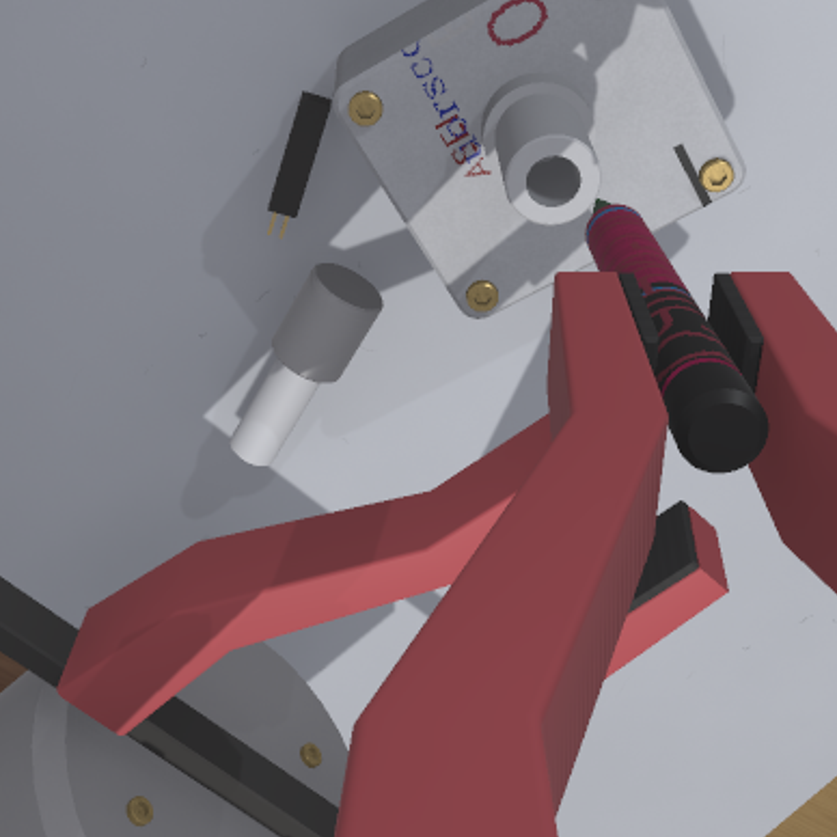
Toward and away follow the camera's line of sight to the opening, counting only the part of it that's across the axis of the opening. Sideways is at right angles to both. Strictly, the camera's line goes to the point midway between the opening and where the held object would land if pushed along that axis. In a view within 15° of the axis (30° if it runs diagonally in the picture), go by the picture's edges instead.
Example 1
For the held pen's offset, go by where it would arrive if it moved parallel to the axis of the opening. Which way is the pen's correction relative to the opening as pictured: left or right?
Left
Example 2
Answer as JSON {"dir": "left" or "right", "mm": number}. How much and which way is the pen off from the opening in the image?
{"dir": "right", "mm": 5.6}
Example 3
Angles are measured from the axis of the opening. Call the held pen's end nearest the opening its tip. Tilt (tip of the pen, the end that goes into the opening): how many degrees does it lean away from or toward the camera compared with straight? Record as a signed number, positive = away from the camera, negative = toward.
9°
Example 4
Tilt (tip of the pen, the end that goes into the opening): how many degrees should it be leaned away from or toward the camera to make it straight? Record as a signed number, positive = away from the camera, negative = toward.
-9°
